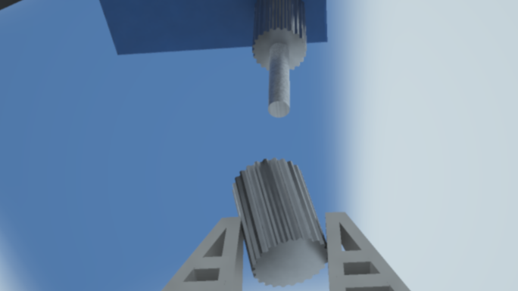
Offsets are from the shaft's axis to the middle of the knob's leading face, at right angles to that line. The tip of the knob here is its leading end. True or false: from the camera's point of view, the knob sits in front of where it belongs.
True
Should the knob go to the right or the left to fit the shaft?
It should go to the right.
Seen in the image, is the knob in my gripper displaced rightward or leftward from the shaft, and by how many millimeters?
Leftward, 2.2 mm
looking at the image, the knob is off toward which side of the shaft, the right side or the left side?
the left side
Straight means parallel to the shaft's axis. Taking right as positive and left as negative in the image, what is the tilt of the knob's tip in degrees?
-13°
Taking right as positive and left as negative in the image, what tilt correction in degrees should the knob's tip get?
13°
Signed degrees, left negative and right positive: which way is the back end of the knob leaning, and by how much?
+13°
